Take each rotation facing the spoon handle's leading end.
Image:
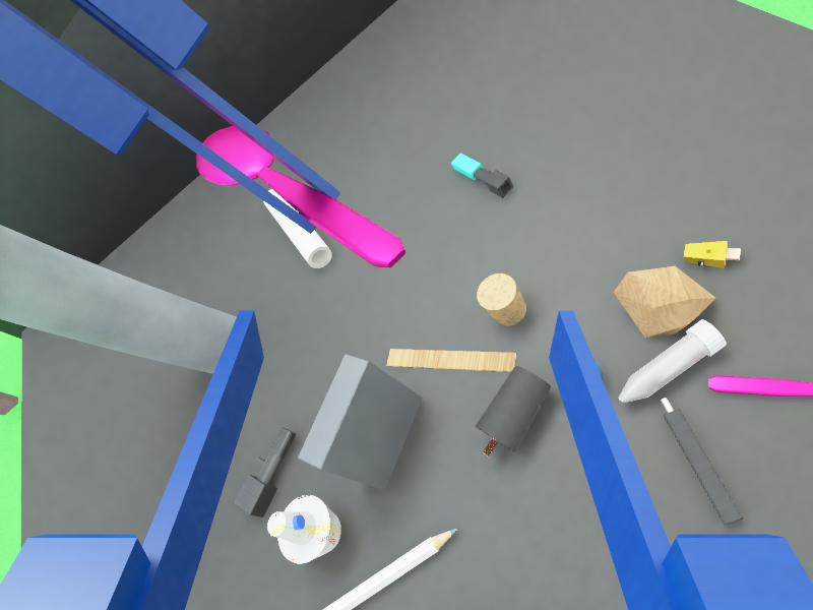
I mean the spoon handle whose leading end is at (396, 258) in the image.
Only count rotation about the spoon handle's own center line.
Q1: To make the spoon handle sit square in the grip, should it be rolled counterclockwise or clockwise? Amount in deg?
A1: counterclockwise, 16.9°
